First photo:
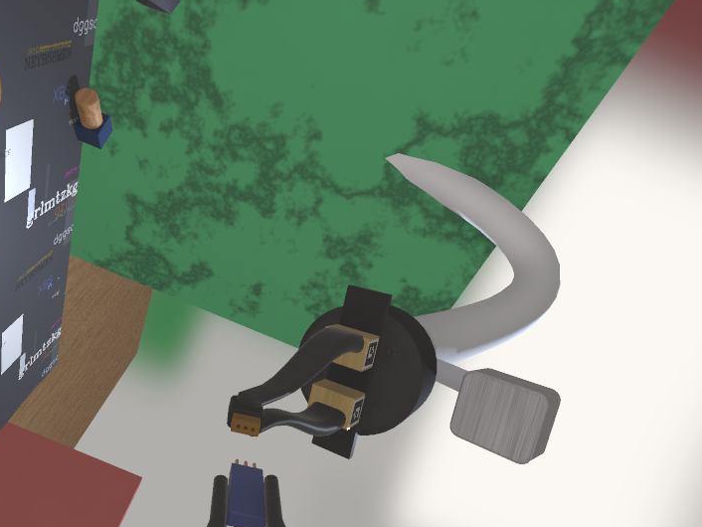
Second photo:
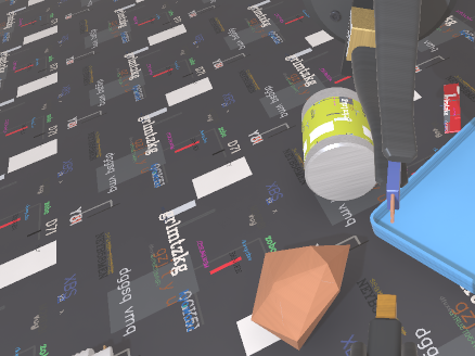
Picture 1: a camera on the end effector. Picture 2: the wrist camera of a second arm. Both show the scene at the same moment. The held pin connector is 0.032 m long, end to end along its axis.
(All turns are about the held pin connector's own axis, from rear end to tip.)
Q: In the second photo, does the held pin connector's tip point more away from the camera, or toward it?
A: Toward

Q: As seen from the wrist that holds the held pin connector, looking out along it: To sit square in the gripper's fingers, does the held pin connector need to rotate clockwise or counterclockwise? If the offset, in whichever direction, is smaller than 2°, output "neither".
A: Counterclockwise

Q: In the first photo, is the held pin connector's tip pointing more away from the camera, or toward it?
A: Away
